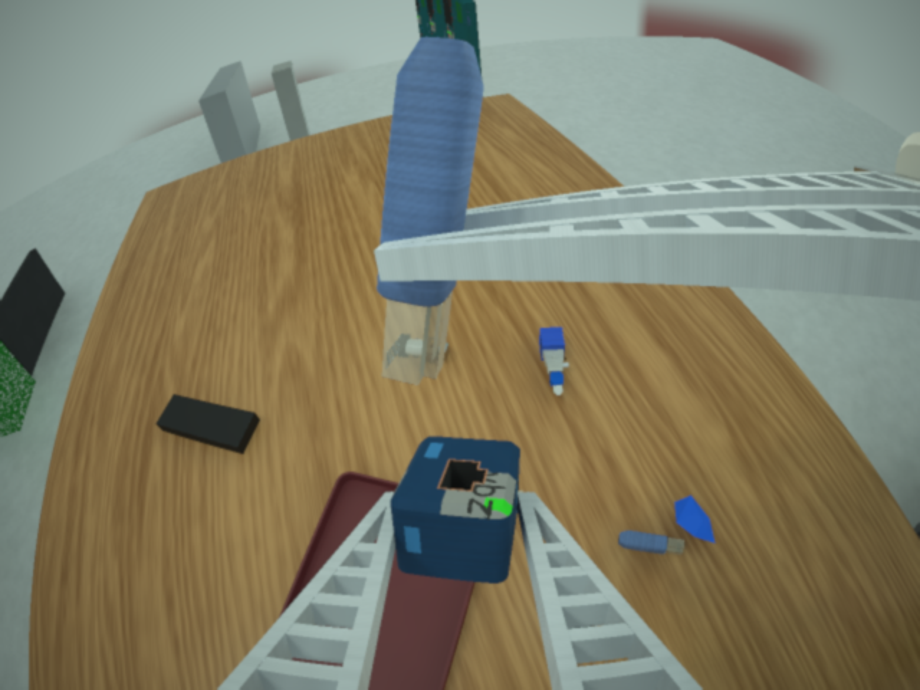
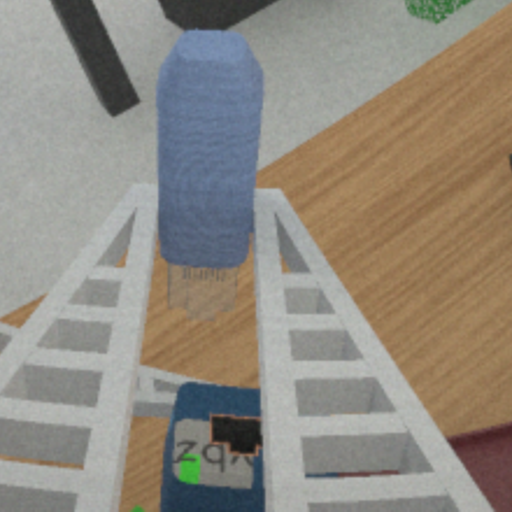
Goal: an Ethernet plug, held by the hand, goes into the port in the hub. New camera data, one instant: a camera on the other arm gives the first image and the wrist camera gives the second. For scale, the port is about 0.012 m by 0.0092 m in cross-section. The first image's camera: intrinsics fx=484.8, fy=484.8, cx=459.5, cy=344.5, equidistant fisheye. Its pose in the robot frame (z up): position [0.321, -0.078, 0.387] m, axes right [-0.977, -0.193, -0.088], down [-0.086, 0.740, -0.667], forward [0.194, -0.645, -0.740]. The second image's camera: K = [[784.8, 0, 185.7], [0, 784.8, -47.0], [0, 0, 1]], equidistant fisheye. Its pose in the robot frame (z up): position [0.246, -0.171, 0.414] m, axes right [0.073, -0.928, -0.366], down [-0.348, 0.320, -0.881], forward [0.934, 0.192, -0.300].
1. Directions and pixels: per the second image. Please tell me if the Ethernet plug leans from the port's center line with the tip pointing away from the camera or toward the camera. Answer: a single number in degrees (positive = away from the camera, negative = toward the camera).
12
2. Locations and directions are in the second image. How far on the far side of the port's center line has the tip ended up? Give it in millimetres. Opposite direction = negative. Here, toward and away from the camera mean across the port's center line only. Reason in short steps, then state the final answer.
The second image: tip at (202, 296), port at (242, 431)
The first image: tip at (410, 366), port at (459, 474)
Let g be the gap along the axis, d the offset away from the second image's camera, and s the offset to the right in the second image
s ≈ -14.4 mm
In the second image it looks 21.0 mm out along the axis: 0.62 g + 0.78 d + 0.06 s = 21.0
In the first image it looks -8.6 mm across the axis (right is positive): -0.92 d + 0.39 s = -8.6
Solving: g = 31.2 mm, d = 3.2 mm
So: 3.2
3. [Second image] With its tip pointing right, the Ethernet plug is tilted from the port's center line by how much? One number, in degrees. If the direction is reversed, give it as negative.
6
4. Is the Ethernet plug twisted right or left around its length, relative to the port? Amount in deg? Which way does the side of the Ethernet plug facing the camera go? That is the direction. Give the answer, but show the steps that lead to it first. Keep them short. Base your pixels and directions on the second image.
Across its tip, its midline runs from (169, 293) to (235, 298)
Matched to the port, that would run from (169, 294) to (235, 297)
So it's rolled about 2° left
So: 2° left
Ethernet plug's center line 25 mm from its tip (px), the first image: (423, 231)
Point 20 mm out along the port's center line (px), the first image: (458, 395)
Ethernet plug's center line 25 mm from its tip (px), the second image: (206, 202)
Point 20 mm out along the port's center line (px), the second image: (264, 368)
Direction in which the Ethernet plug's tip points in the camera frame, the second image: [-0.01, 0.88, 0.48]
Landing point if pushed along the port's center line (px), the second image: (175, 401)
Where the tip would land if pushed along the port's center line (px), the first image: (419, 506)
